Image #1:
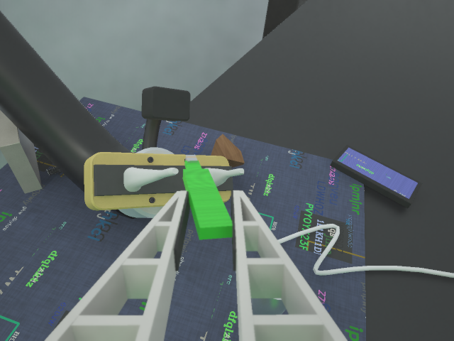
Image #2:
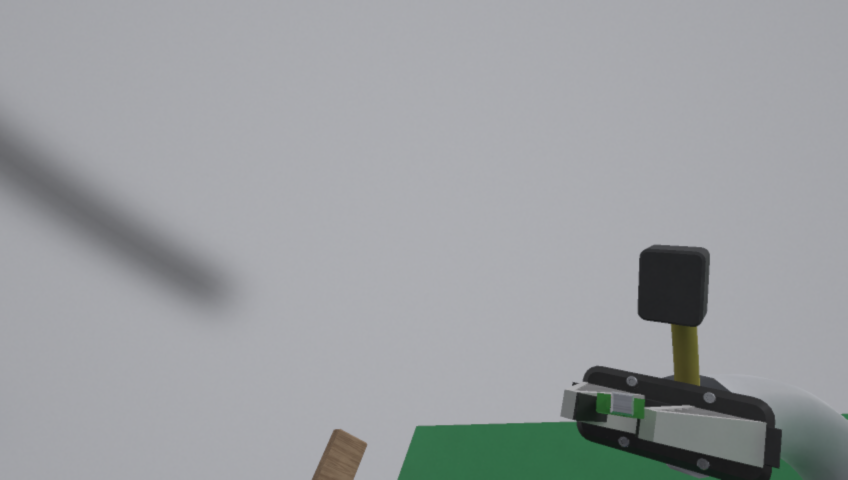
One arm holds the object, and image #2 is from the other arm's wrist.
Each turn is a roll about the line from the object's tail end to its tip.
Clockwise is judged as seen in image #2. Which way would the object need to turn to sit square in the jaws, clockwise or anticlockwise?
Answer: clockwise

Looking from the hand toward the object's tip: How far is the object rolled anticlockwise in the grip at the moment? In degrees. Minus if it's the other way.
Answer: -5

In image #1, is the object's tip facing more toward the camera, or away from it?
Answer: away
